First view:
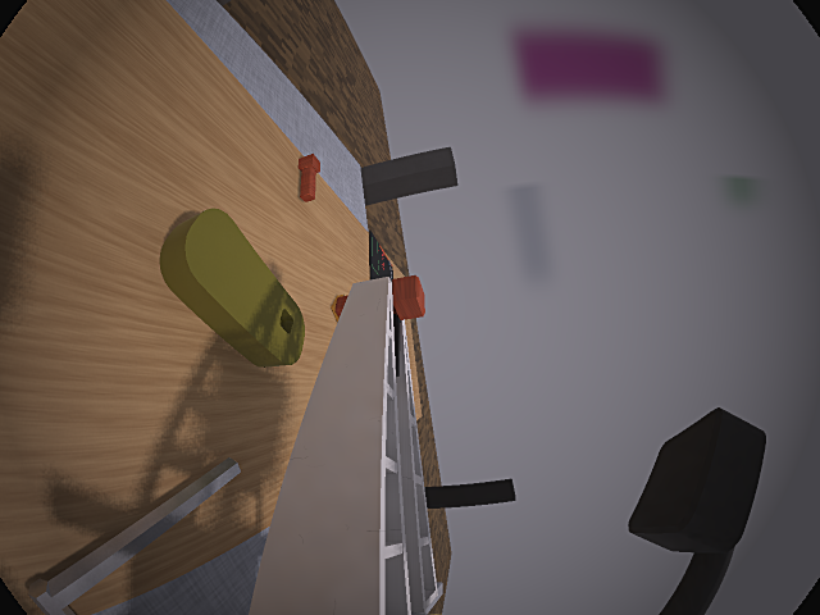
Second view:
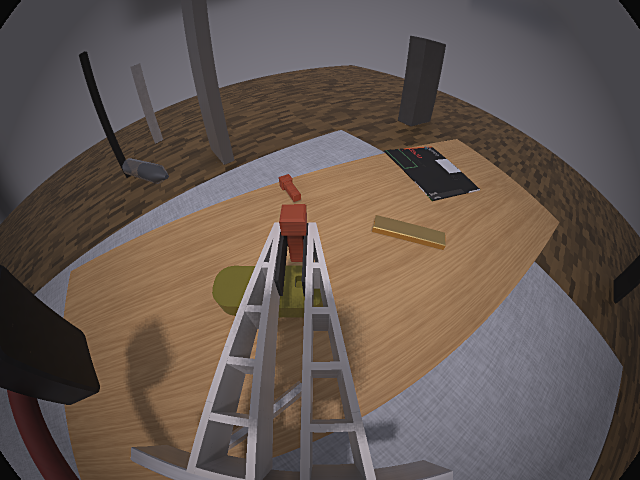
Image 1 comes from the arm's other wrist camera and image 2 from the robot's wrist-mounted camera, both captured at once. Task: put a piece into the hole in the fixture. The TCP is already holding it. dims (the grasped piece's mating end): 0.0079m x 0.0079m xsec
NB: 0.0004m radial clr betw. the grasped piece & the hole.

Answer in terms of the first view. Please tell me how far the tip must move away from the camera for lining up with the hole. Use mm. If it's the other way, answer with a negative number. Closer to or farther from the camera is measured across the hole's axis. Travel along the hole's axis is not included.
-0.1

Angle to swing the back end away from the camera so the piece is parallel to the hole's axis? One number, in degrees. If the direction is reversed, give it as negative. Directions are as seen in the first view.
0
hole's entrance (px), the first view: (287,321)
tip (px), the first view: (339,309)
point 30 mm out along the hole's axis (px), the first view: (350,310)
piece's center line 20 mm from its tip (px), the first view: (387,301)
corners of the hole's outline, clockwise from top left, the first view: (284,307), (294,319), (290,335), (279,323)
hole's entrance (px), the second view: (302,281)
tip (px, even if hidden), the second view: (298,256)
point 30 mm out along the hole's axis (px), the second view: (298,252)
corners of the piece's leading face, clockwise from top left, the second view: (292,251), (305,251), (304,261), (291,261)
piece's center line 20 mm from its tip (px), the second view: (295,231)
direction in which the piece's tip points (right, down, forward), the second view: [0.00, 0.64, 0.77]
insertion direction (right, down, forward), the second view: [0.00, 0.64, 0.77]
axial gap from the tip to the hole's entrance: 25.6 mm
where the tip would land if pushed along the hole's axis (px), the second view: (301,280)
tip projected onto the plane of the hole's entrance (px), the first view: (286,319)
